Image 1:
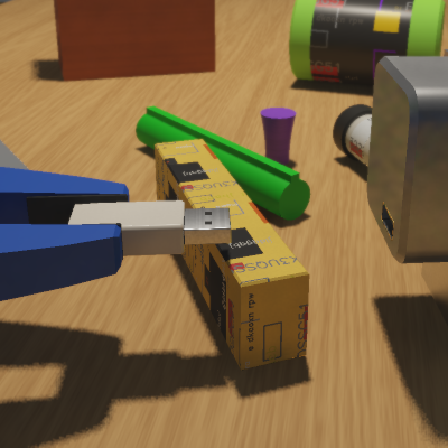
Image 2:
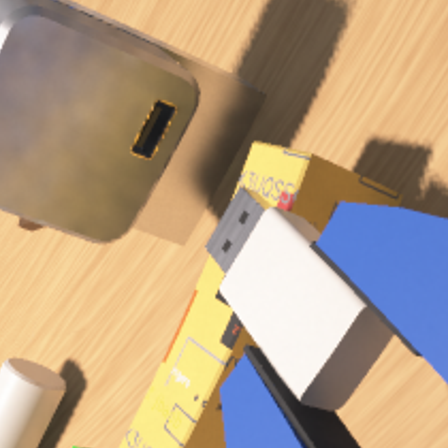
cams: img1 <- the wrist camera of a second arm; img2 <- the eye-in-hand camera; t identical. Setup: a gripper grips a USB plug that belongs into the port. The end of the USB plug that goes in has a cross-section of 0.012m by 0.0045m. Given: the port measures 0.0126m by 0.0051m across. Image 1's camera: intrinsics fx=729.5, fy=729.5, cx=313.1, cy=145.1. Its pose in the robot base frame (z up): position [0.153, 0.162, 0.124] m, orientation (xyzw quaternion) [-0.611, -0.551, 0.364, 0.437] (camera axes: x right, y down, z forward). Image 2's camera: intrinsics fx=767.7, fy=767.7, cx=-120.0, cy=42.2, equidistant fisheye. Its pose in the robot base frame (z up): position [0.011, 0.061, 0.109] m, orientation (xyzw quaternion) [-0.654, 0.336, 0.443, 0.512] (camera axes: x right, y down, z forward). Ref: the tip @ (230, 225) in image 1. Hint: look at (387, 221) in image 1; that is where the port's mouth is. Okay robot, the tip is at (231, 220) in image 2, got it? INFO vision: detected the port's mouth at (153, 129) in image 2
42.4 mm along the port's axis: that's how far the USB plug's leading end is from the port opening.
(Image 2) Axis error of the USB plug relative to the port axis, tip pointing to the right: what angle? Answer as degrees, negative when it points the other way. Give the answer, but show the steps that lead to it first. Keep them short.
Tip at (231, 220)
30 mm back along its center line: (316, 317)
If it were straight, that would be at (314, 320)
The difference has a component of 1.3 px to the right
At about 6.25 px/mm, that's 1.3 / 6.25 = 0.2 mm
Its back end leans asin(0.2 / 30) = 0° that way
Answer: 0
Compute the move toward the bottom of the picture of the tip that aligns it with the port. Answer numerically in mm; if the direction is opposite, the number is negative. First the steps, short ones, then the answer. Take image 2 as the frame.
Tip at (231, 220), port at (153, 129)
Gap along the axis ≈ 42.4 mm
Pushed straight in, it lands at (153, 129)
Its miss has a component of 0.2 px toward the top of the picture
Scale that way ≈ 4.43 px/mm
Offset = 0.2 / 4.43 = 0.0 mm
Answer: 0.0
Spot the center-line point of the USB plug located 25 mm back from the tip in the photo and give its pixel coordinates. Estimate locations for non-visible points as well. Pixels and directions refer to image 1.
(132, 228)
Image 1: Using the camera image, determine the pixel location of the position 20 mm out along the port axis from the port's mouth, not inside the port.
(314, 222)
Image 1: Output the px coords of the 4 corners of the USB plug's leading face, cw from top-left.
(229, 207), (231, 228), (231, 243), (229, 222)
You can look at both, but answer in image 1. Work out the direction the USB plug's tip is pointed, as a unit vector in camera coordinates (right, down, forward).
[0.99, -0.02, 0.15]
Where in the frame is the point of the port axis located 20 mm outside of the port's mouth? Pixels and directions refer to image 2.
(186, 167)
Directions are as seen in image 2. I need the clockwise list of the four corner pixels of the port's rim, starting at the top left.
(157, 99), (176, 107), (150, 159), (130, 151)
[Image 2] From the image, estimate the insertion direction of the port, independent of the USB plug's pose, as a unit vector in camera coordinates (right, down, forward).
[0.01, -0.25, 0.97]
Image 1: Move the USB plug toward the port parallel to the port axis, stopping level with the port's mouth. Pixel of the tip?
(387, 221)
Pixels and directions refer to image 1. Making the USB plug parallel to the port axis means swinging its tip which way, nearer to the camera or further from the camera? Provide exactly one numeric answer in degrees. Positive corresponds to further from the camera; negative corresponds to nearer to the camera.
-1
